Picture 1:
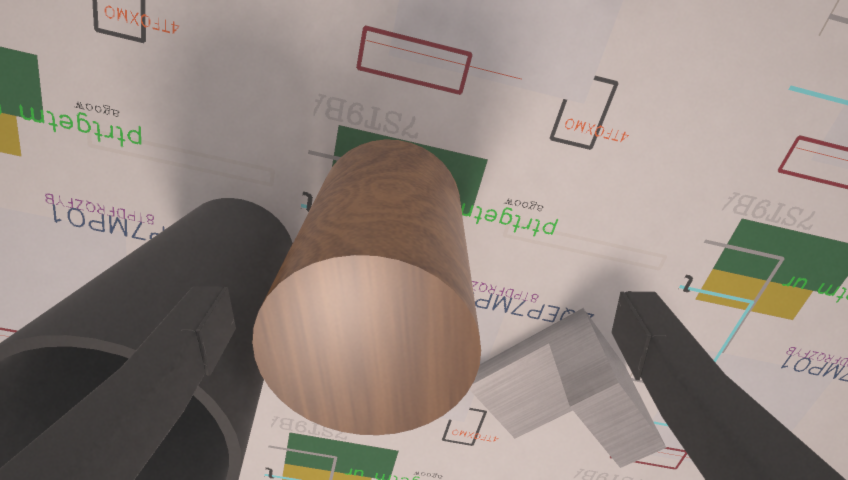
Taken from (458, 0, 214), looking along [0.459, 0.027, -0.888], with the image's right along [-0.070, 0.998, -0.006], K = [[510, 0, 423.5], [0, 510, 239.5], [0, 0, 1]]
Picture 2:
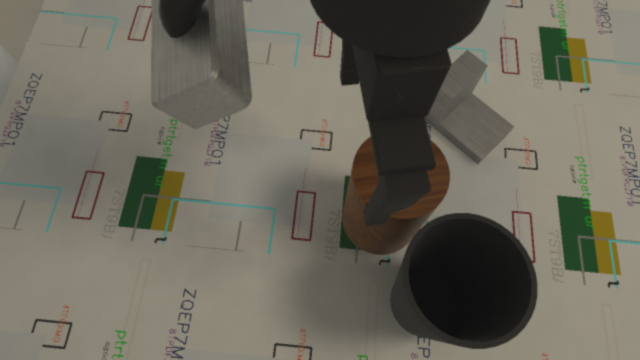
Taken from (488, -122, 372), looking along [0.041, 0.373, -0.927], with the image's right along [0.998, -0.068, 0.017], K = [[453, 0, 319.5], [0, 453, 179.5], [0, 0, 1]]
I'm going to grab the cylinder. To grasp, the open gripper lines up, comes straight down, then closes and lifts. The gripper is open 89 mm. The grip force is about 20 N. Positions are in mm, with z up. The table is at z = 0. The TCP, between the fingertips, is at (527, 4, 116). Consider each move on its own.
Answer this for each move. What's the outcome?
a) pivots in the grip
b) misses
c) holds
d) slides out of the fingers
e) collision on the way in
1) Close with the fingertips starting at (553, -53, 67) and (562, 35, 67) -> e
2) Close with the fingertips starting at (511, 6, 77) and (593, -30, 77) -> c
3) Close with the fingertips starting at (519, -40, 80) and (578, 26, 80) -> c
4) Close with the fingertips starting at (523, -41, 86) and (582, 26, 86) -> c
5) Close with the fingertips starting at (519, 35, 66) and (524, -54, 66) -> d
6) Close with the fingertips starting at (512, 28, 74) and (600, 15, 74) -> d
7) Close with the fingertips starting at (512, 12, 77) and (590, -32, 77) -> c
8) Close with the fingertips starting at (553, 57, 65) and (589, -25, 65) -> d
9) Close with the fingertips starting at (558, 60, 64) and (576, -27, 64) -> e
